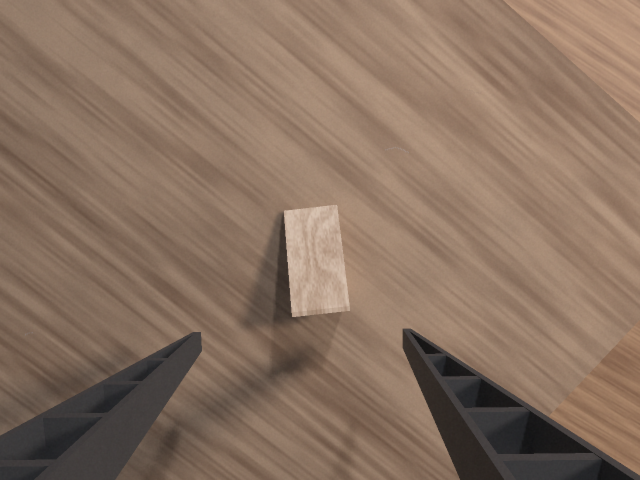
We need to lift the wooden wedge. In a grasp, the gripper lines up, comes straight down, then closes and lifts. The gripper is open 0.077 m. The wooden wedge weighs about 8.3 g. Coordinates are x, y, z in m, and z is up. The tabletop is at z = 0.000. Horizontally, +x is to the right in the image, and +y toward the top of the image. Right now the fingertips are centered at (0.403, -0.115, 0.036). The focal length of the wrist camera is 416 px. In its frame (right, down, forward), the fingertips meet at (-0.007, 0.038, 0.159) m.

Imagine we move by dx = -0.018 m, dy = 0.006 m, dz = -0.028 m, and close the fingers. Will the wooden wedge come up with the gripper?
No.

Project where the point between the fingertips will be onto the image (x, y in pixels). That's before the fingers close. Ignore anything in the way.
(264, 305)

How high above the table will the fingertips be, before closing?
0.008 m
